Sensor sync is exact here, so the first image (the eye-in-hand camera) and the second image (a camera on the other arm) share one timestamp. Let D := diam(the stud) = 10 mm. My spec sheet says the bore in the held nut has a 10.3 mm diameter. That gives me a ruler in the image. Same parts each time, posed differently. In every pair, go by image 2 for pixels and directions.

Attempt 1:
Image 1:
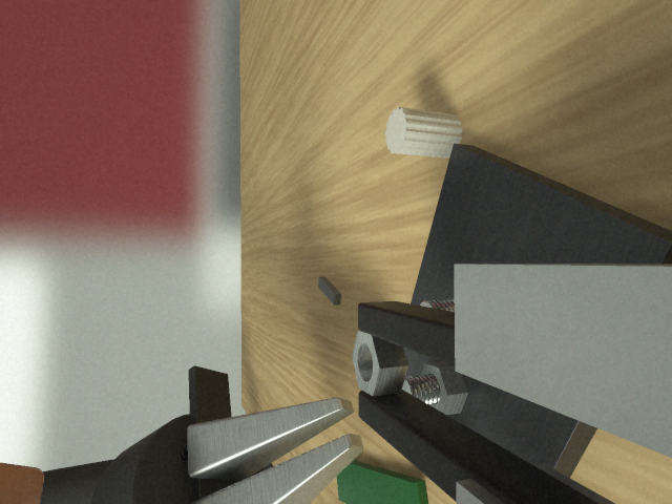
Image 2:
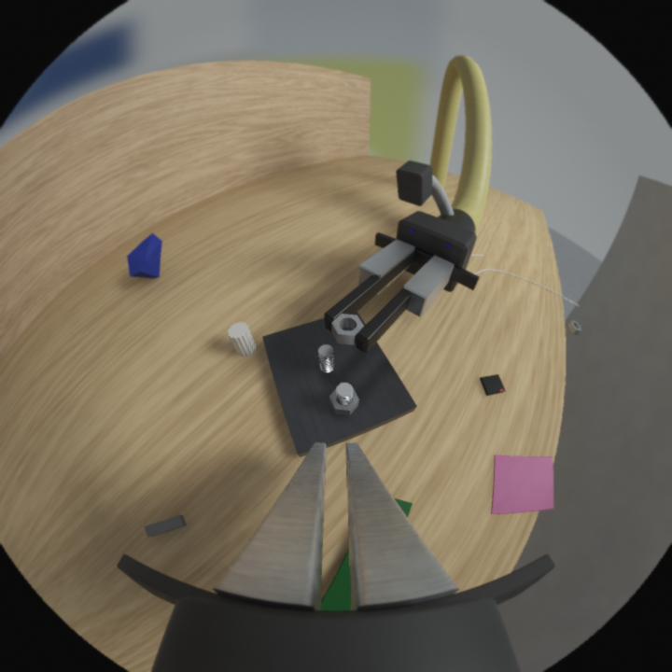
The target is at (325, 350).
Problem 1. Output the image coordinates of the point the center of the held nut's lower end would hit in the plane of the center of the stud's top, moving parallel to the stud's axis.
(346, 350)

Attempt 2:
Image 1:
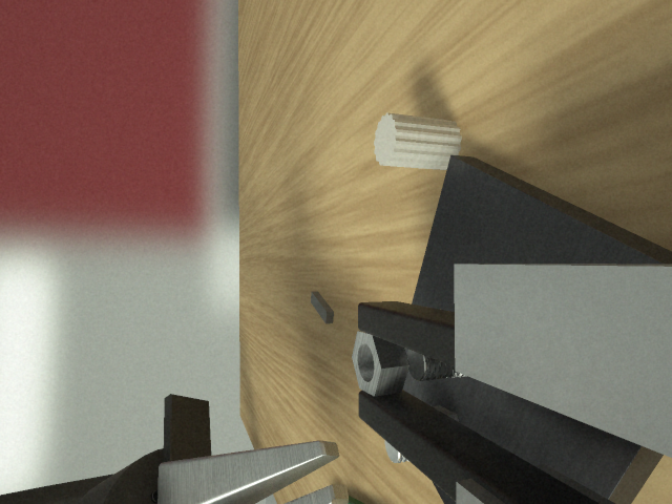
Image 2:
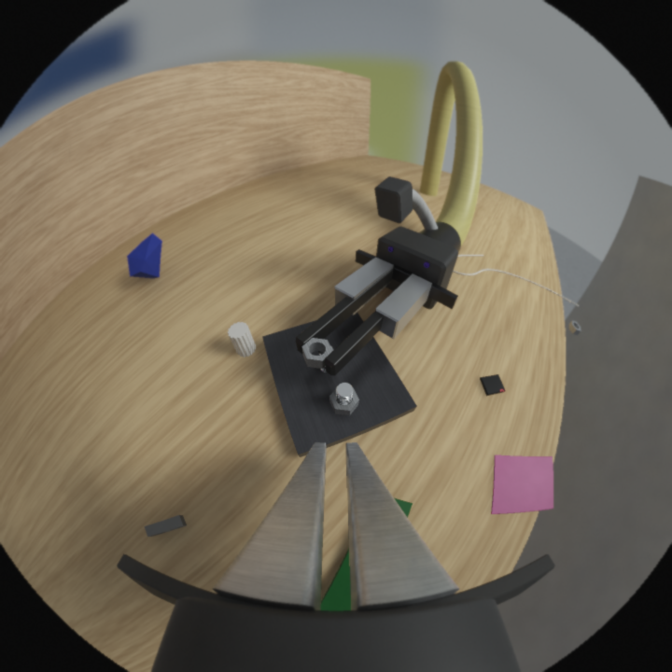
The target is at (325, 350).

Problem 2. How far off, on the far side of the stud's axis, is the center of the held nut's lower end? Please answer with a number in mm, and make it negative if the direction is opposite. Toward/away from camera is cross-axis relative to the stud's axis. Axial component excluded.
-7

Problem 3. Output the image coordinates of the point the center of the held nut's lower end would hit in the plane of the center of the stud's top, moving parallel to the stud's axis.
(317, 359)
